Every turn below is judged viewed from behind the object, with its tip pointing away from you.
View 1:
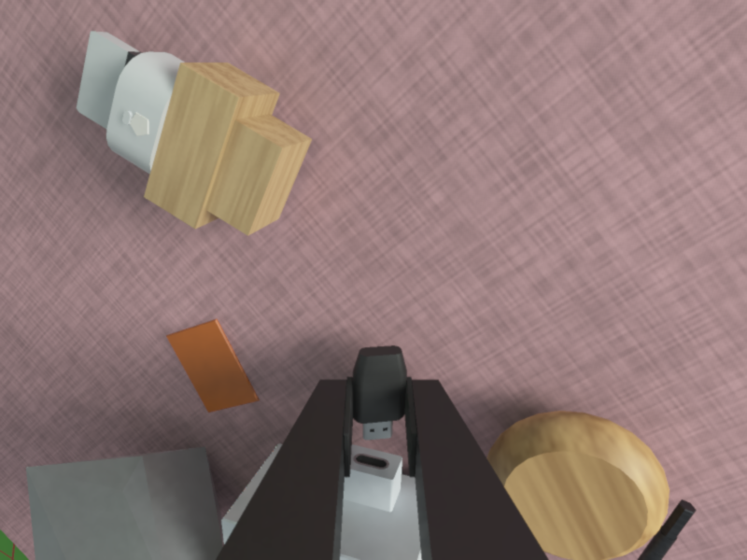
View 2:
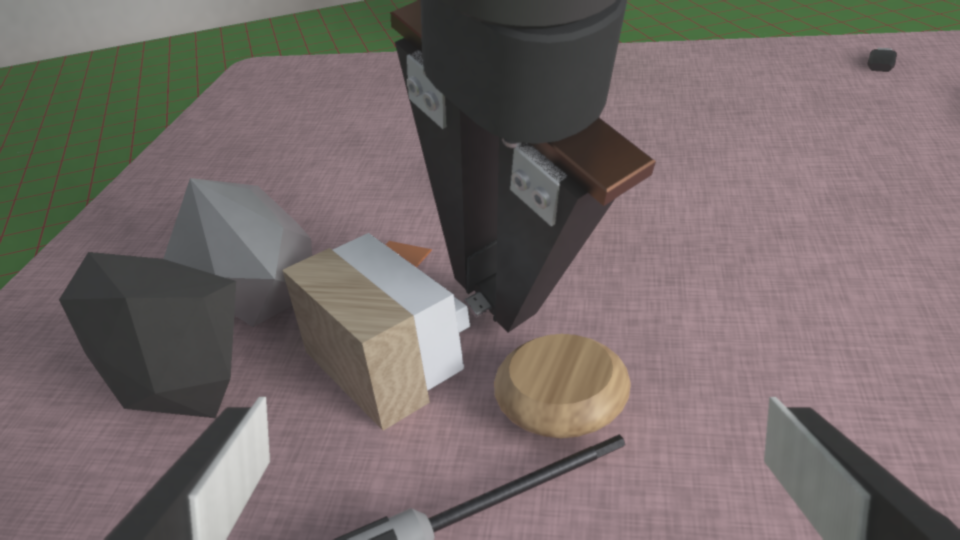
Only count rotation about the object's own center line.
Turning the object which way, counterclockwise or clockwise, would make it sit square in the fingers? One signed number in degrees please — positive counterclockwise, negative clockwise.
-10.3
